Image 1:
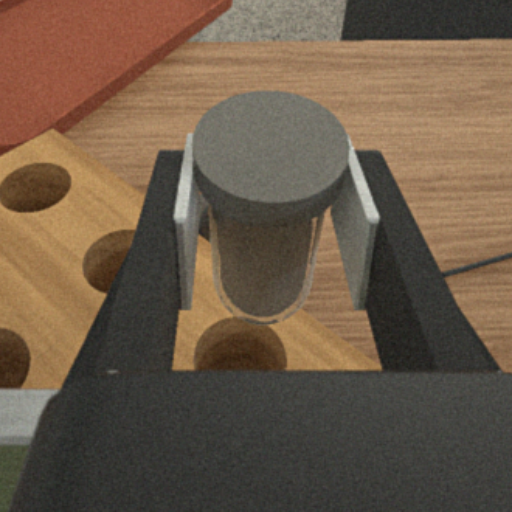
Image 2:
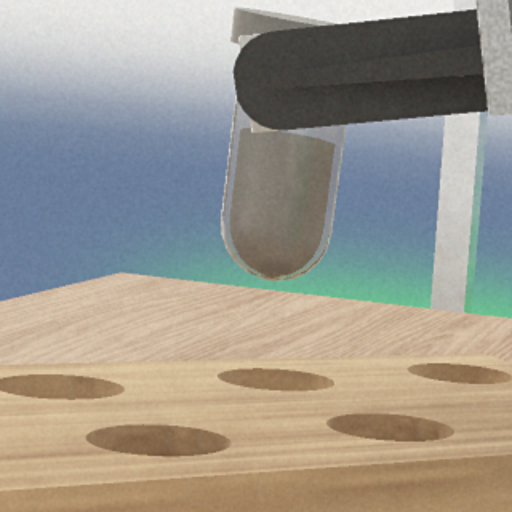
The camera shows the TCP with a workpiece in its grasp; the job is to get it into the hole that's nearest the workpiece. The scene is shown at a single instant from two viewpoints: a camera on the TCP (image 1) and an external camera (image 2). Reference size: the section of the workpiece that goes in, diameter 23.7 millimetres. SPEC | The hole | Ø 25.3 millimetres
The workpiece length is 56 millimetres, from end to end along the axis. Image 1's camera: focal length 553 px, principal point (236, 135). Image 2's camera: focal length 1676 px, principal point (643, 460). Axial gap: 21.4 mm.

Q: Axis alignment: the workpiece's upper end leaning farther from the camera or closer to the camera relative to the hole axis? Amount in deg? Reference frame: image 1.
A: 5° closer
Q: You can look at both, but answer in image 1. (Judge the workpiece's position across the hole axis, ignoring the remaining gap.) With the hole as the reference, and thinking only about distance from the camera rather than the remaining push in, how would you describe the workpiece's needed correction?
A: Closer to the camera
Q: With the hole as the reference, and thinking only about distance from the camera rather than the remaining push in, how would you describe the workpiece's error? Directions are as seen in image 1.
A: Further from the camera than the target
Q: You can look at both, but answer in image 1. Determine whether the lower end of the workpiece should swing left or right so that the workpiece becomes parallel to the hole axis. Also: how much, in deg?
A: 1° left
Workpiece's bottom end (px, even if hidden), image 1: (260, 297)
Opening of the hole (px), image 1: (240, 358)
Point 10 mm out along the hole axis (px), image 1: (241, 338)
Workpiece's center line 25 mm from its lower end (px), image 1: (264, 239)
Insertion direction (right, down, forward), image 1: [-0.03, 0.77, 0.64]
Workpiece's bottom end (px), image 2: (270, 278)
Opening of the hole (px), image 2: (276, 379)
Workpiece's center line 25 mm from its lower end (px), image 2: (284, 165)
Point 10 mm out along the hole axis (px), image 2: (279, 334)
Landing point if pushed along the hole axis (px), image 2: (264, 373)
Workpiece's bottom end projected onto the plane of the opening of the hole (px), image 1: (256, 342)
